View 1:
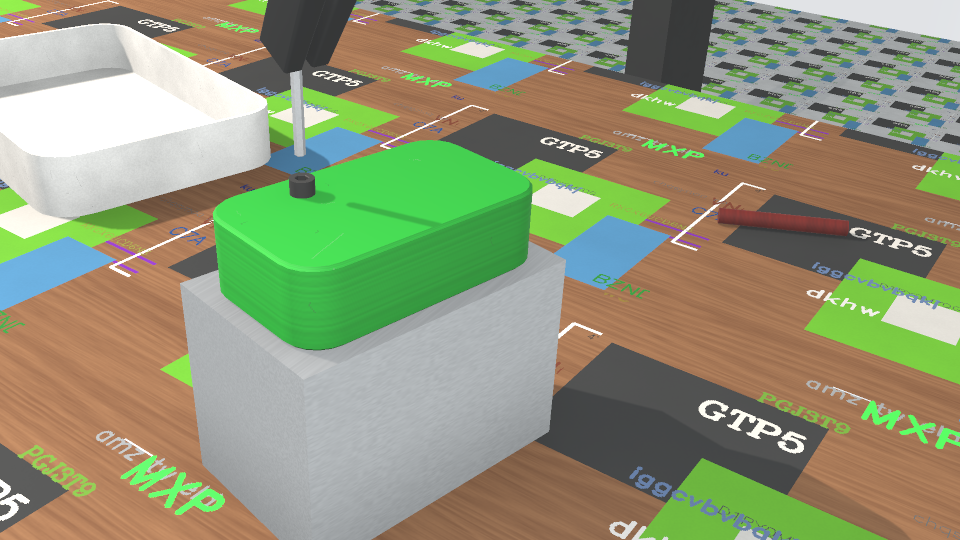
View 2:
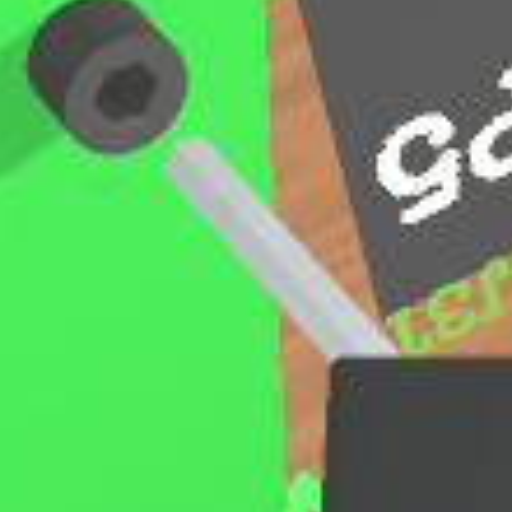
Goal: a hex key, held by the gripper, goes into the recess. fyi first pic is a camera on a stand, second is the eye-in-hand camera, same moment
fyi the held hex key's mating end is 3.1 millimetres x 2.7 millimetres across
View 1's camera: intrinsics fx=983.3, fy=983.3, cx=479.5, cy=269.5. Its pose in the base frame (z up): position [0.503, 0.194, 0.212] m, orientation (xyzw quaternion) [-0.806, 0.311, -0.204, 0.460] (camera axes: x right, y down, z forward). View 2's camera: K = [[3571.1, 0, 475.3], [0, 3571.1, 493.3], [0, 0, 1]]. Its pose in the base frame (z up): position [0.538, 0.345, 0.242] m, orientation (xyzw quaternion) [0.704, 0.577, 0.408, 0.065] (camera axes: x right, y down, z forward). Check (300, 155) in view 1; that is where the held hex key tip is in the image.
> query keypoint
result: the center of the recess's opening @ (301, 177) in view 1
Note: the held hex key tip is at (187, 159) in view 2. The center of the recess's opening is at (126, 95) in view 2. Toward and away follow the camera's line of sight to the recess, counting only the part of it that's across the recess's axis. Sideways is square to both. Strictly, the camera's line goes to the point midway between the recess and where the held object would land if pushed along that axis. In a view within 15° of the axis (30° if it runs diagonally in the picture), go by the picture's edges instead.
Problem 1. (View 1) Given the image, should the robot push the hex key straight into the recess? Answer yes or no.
Yes. It's lined up and straight, so guide it straight in.
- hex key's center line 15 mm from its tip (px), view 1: (297, 103)
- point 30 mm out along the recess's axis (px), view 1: (296, 74)
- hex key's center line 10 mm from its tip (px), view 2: (277, 259)
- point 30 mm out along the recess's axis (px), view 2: (403, 406)
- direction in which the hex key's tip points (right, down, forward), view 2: [-0.50, -0.56, 0.66]
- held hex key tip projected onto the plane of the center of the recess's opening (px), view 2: (130, 94)
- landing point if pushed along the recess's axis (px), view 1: (301, 177)
